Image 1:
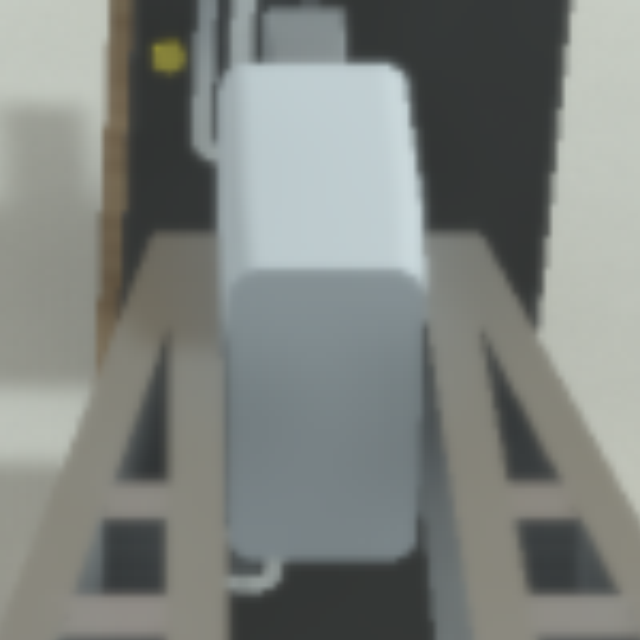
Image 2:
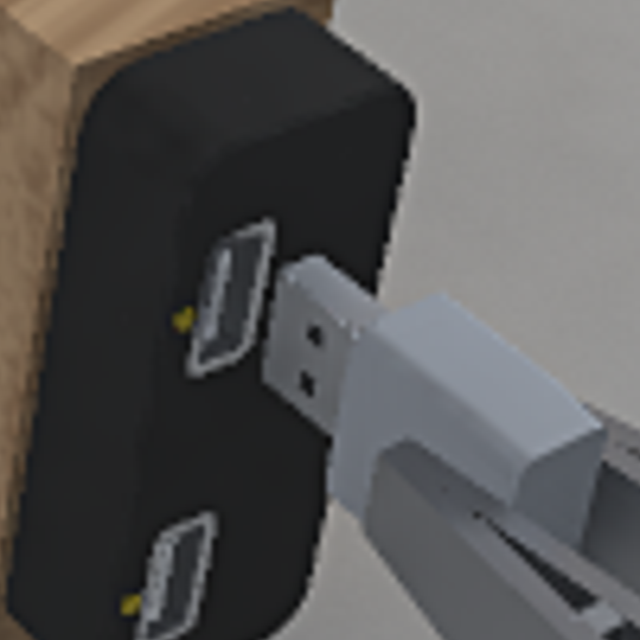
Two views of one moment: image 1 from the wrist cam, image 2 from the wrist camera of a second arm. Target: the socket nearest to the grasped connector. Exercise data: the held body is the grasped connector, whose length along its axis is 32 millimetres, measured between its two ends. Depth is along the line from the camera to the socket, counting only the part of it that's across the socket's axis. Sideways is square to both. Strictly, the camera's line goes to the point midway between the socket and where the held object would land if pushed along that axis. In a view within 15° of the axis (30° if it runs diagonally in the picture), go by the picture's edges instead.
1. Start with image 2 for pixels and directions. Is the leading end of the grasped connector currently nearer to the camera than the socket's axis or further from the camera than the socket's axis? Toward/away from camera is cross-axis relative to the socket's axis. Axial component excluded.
Further

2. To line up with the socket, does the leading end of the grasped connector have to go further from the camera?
No

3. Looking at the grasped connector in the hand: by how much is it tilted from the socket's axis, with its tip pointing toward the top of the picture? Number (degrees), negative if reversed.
0

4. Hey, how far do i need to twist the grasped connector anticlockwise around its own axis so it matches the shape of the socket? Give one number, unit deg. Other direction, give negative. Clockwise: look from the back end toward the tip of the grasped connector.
-2

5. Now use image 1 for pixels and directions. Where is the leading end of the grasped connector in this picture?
(303, 94)

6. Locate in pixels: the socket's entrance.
(256, 57)

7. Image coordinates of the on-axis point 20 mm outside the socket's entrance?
(263, 239)

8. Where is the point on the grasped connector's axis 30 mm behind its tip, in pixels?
(323, 396)

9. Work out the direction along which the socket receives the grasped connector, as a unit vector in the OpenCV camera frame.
[0.00, -0.37, 0.93]

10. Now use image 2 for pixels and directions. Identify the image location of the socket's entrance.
(231, 298)

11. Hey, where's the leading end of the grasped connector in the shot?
(287, 315)

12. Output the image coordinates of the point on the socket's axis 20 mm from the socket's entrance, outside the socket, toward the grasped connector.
(387, 427)

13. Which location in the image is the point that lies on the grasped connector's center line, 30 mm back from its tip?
(531, 513)

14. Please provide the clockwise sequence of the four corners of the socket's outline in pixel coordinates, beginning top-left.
(219, 248), (265, 230), (242, 347), (197, 365)

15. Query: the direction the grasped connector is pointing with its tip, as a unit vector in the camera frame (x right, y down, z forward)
[-0.57, -0.57, 0.60]

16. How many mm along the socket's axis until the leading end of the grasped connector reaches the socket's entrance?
4.2 mm

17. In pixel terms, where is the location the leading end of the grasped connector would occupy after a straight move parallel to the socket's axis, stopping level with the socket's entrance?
(255, 289)

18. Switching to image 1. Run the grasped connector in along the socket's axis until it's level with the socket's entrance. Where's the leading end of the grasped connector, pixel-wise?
(300, 59)
